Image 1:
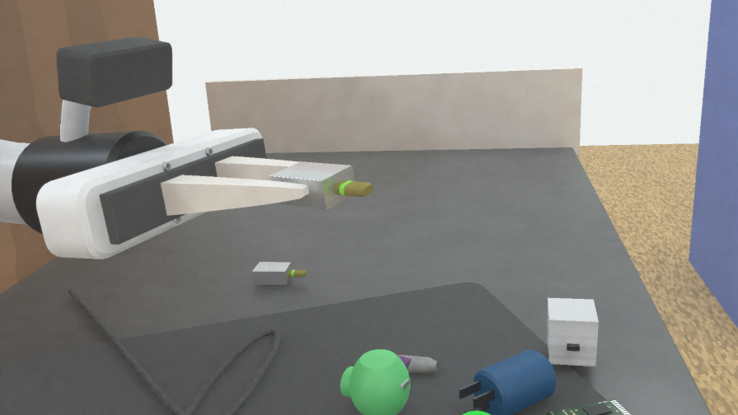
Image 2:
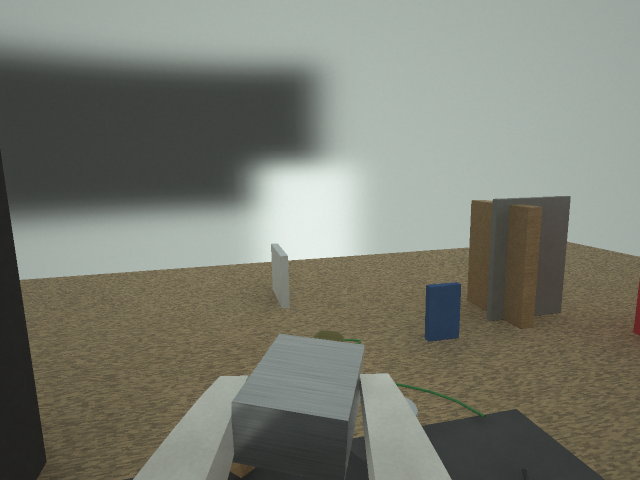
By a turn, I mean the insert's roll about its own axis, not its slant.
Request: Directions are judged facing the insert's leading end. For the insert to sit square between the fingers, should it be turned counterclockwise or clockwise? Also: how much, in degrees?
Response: 4° clockwise
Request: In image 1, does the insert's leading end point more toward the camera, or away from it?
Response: toward
